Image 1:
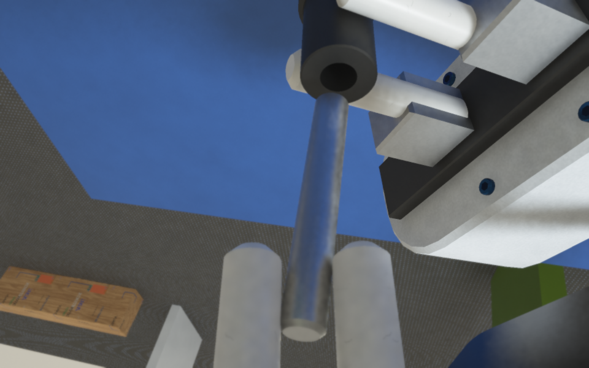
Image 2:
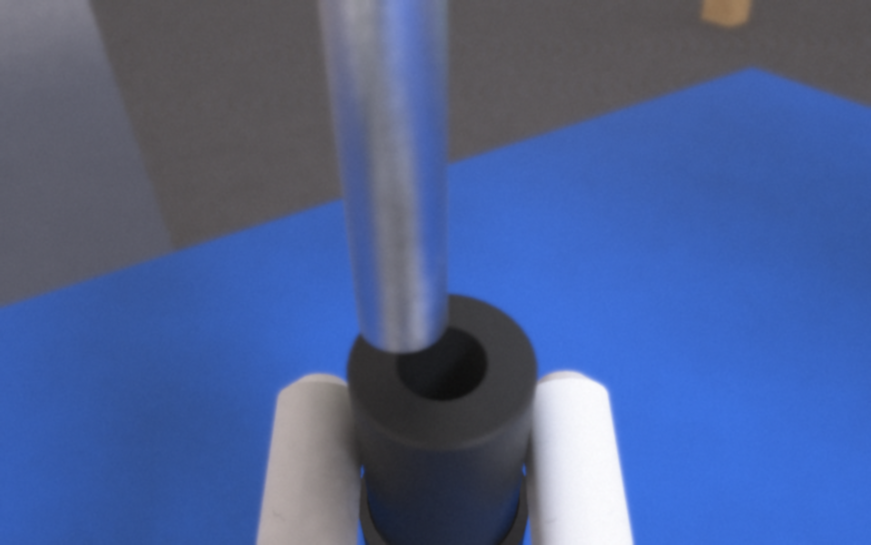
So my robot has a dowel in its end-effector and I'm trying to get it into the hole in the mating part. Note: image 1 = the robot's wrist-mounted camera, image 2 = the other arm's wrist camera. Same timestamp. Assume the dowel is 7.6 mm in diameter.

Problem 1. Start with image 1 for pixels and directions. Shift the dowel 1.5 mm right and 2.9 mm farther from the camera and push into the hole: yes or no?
No. That move goes the wrong way. Swing the dowel's tail end 5° right and 3° farther from the camera, pivoting on its tip. Shift the dowel 1.5 mm right and 2.9 mm closer to the camera. Then push it straight in.
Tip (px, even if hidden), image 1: (332, 103)
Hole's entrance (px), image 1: (338, 77)
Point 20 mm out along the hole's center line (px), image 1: (339, 144)
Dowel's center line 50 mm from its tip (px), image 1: (304, 312)
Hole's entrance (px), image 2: (441, 361)
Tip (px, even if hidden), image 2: (403, 326)
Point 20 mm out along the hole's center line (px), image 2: (440, 192)
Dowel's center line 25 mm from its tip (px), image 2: (385, 40)
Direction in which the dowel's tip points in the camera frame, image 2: [0.01, 0.76, 0.65]
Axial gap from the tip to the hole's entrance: 5.2 mm
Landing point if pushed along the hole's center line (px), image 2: (406, 362)
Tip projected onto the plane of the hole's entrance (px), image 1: (332, 87)

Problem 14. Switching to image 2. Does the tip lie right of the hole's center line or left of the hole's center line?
Left
